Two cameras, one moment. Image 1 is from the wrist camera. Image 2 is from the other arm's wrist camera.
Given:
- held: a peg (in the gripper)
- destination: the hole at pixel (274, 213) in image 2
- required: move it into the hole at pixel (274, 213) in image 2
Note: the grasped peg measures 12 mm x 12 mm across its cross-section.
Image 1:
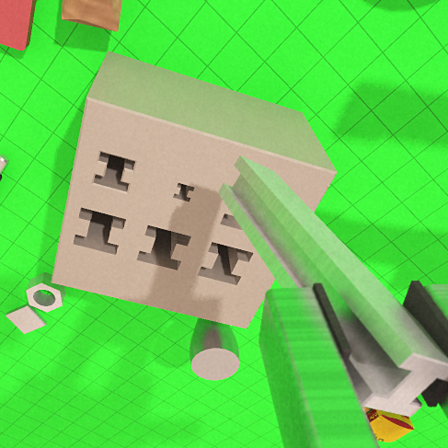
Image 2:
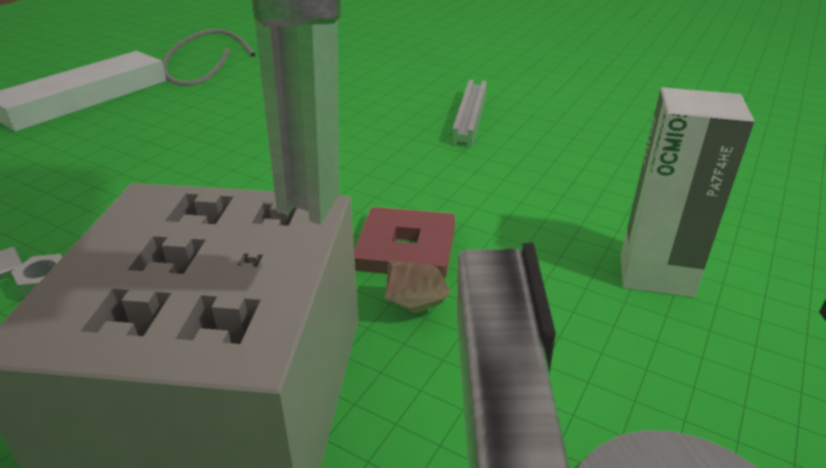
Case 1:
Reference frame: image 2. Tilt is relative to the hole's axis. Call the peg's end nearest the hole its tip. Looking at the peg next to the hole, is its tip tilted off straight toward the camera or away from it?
Its tip is tilted off away from the camera.
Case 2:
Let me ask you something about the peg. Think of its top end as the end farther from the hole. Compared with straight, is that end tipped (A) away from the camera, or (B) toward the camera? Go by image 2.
B
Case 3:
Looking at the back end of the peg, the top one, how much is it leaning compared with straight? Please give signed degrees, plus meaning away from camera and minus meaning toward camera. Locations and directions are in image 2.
-13°
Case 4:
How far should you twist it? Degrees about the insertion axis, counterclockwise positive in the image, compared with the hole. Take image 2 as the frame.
+11
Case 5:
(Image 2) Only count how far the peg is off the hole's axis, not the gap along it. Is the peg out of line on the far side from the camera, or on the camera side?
On the camera side, 42 mm.
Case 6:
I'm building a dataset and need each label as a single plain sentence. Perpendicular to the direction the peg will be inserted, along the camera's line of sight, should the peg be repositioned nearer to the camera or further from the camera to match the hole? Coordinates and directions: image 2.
It should be repositioned further from the camera.
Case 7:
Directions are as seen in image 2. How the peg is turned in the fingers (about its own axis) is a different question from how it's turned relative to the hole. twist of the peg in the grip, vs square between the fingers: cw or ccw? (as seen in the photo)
cw
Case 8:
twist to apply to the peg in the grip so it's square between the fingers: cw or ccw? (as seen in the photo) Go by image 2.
ccw
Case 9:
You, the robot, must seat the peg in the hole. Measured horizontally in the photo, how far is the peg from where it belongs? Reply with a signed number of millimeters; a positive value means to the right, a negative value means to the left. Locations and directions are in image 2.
+10 mm
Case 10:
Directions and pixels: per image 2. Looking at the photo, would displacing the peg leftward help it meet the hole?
Yes
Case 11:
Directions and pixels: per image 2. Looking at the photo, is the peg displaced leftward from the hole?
No
